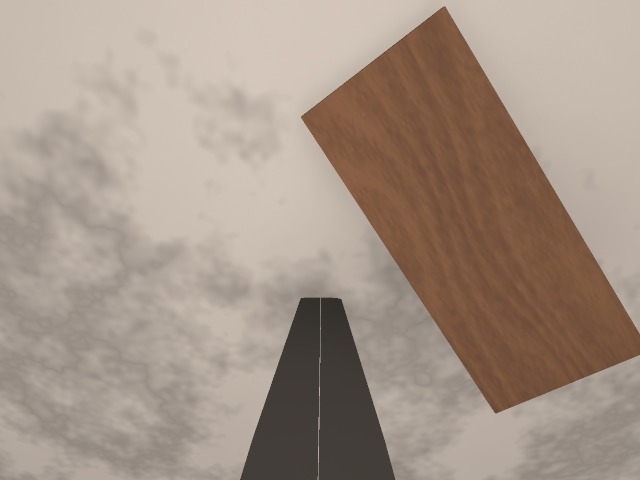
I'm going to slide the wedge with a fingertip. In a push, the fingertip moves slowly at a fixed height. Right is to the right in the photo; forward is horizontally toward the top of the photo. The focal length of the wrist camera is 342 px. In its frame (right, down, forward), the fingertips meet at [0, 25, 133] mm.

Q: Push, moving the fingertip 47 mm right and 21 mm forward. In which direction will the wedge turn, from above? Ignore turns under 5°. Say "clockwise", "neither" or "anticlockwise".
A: neither
